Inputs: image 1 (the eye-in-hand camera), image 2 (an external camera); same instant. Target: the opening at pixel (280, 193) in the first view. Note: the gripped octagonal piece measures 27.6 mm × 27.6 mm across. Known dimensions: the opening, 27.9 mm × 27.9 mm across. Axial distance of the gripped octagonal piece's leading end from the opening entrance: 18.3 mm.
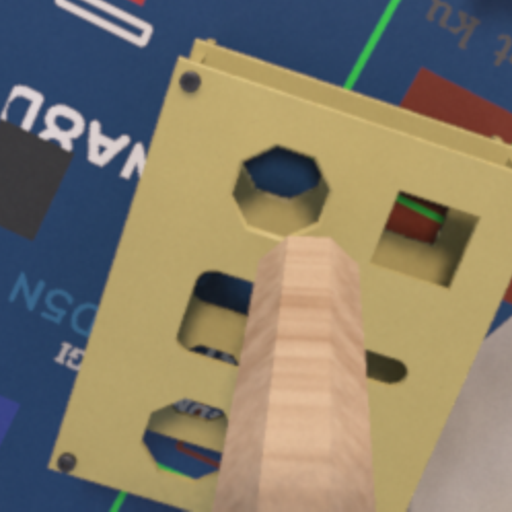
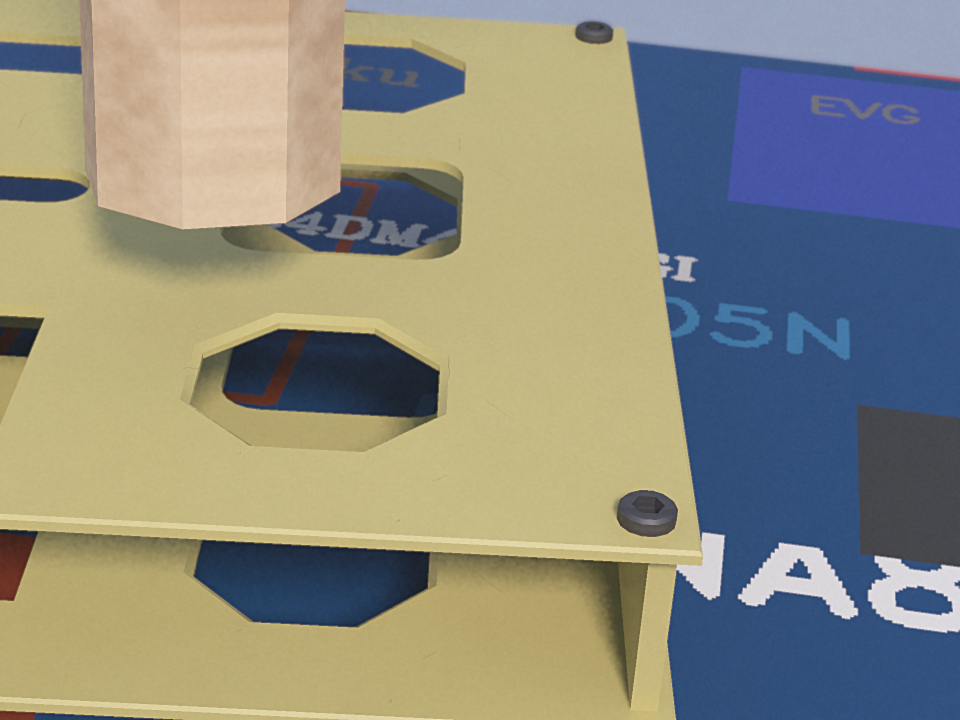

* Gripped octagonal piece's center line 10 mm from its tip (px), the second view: (211, 98)
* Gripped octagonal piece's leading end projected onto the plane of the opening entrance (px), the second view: (213, 318)
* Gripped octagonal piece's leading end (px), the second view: (212, 180)
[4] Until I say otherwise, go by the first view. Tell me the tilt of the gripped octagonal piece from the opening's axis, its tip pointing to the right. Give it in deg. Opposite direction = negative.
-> 1
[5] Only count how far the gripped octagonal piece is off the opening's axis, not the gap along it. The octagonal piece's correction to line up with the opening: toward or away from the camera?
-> Toward
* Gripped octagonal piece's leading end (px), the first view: (307, 280)
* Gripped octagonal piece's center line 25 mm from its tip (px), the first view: (303, 352)
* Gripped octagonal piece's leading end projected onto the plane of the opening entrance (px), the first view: (309, 243)
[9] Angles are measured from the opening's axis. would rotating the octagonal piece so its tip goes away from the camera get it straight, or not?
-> yes
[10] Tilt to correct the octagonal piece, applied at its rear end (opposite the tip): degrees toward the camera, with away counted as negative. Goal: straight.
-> 4°
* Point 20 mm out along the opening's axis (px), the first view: (275, 229)
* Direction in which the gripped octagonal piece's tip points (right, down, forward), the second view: [-0.06, 0.90, 0.44]
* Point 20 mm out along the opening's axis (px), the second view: (320, 222)
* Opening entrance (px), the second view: (317, 378)
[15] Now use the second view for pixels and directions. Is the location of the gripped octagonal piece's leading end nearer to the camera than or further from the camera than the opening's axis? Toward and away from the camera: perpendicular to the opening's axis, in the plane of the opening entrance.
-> Further
